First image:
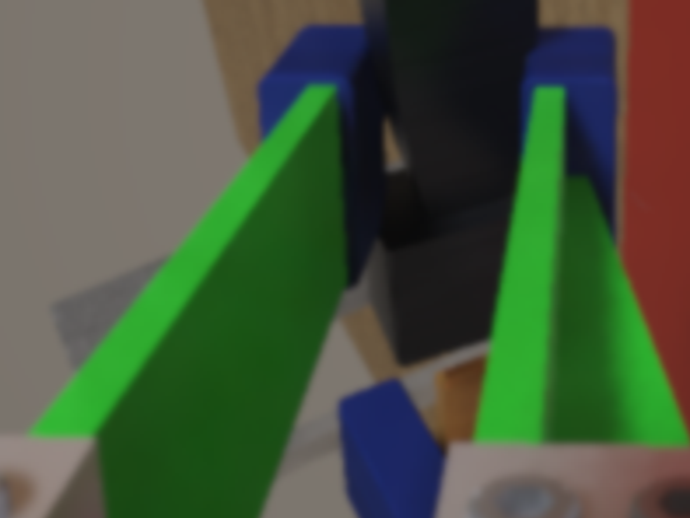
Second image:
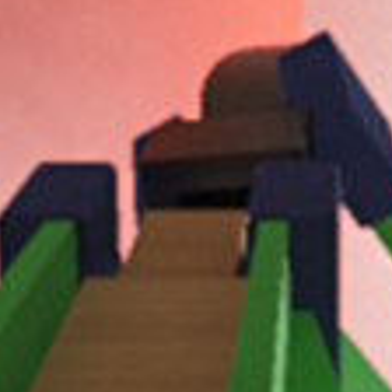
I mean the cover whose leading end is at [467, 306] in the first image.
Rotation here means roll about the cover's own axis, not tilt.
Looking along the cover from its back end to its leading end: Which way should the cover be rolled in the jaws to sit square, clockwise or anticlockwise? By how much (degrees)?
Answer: clockwise, 24.8°
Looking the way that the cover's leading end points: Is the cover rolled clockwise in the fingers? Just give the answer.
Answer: no
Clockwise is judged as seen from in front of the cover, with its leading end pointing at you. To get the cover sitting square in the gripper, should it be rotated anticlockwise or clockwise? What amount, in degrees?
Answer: anticlockwise, 24.8°
